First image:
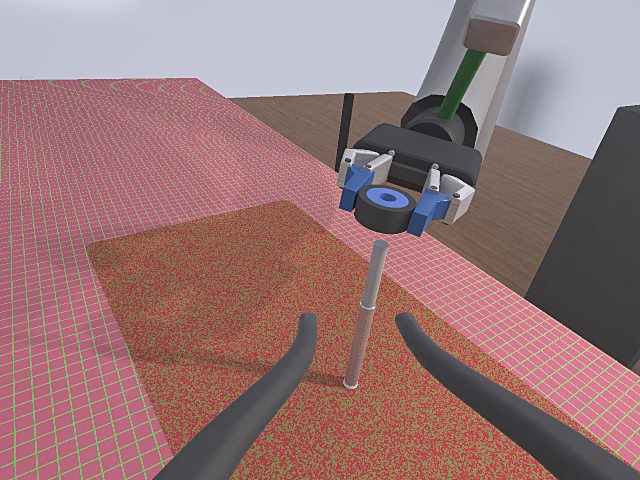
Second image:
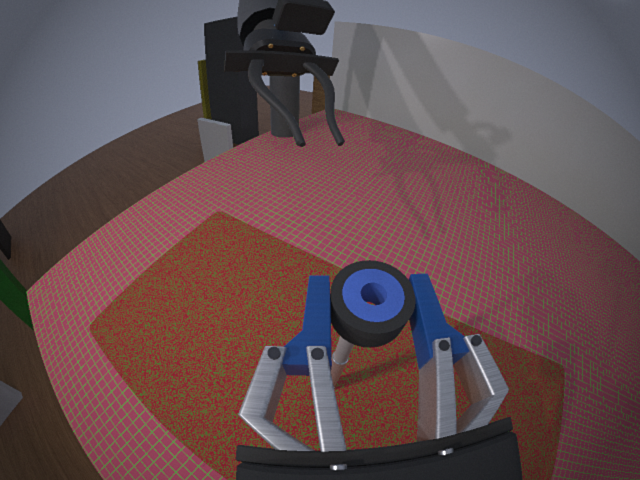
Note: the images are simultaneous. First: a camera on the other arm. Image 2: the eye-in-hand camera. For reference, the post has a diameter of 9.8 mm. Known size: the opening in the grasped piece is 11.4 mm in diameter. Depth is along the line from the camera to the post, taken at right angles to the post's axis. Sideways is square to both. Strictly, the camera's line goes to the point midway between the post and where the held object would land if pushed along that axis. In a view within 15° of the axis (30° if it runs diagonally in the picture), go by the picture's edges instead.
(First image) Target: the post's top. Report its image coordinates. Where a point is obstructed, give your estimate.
(381,243)
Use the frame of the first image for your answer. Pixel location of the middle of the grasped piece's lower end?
(381,219)
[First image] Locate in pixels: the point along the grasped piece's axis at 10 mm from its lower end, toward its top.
(385,206)
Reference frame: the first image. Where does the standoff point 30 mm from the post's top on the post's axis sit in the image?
(390,203)
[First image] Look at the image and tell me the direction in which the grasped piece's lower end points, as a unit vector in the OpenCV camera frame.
[-0.15, 0.83, 0.53]
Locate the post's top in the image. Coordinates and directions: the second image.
(353,323)
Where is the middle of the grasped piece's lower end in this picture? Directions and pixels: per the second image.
(367,312)
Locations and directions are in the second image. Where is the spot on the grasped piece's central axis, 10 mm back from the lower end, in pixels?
(371,301)
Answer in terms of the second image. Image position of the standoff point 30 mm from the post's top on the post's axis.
(365,291)
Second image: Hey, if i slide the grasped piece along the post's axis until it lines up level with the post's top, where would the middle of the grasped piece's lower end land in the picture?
(361,327)
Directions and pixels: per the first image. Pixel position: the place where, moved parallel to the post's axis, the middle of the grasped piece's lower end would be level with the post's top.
(377,240)
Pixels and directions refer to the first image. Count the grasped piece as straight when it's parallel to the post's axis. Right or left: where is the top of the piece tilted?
right
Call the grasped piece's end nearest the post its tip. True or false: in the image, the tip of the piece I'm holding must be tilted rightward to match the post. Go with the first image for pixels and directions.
True
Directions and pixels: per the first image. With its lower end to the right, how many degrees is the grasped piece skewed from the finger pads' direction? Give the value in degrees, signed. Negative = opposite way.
1
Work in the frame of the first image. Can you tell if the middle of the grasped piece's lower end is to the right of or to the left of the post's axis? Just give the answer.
Left
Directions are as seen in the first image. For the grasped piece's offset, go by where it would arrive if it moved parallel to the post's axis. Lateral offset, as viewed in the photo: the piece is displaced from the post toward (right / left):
Left
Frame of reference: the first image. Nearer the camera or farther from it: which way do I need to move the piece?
Nearer the camera.
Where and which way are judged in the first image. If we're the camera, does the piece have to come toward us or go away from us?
toward us
